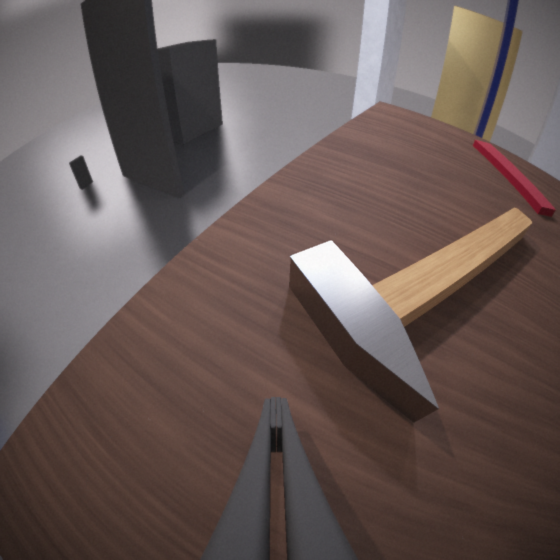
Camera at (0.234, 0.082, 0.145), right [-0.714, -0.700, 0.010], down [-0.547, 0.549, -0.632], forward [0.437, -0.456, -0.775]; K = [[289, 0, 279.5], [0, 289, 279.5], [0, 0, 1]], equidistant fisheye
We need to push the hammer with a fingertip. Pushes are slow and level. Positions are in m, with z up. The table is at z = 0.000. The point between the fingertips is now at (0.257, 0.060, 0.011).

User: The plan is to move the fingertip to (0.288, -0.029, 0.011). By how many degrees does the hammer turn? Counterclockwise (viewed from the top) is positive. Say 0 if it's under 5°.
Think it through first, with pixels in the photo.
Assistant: The push goes from (275, 408) to (340, 270).
In the photo, it goes mostly up.
The center of mass is at (372, 307).
The push's line passes left of the center of mass.
Pushing up, left of the center of mass, turns it clockwise.
Answer: -24

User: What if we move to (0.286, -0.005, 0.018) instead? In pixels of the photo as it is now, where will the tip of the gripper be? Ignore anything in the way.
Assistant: (319, 286)

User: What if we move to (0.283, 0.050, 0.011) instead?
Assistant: (252, 359)

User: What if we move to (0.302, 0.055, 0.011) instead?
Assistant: (220, 342)

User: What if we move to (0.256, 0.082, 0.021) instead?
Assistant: (240, 439)
